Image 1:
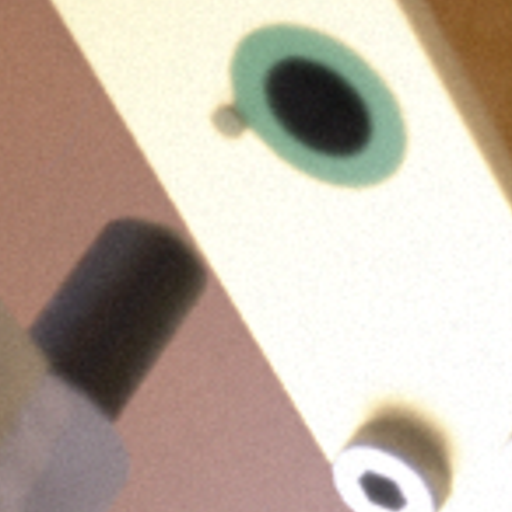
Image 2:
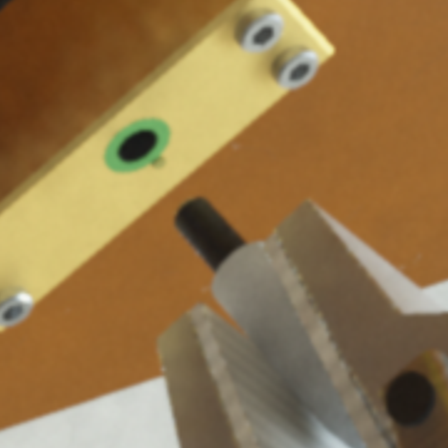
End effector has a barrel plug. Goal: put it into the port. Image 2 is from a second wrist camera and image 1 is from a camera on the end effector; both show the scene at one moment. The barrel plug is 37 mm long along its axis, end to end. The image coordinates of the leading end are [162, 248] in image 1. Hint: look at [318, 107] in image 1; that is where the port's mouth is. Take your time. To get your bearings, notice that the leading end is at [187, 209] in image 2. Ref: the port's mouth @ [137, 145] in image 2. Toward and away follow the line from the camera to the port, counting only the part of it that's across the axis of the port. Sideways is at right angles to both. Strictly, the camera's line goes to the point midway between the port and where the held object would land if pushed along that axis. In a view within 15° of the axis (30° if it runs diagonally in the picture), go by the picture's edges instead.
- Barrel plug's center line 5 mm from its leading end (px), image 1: [105, 327]
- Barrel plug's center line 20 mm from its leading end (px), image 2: [294, 329]
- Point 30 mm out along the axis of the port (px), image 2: [267, 338]
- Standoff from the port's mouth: 10.3 mm
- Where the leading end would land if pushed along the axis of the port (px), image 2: [147, 151]
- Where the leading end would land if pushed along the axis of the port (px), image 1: [285, 117]
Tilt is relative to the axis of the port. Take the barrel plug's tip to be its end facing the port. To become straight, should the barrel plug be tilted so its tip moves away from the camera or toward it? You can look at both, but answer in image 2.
It should be tilted so its tip moves toward the camera.
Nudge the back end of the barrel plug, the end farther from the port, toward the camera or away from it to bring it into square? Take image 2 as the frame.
Away from it
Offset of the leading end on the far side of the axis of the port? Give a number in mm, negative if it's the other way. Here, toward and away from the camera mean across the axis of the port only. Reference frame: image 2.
2.3
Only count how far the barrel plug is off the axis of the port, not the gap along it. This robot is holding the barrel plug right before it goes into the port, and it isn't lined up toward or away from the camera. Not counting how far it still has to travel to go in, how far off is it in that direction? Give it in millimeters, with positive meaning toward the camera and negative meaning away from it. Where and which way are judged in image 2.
-2.3 mm
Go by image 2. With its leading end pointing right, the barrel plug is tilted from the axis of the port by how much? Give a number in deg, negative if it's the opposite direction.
-7
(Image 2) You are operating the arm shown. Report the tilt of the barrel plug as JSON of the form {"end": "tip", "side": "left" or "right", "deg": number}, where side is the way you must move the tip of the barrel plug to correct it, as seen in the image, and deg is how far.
{"end": "tip", "side": "right", "deg": 7}
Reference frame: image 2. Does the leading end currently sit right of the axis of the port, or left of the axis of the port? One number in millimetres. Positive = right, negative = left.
0.8
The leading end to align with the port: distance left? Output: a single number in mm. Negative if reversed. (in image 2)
0.8
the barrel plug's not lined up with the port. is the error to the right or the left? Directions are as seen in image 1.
to the left
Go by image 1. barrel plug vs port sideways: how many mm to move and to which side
0.8 mm, right
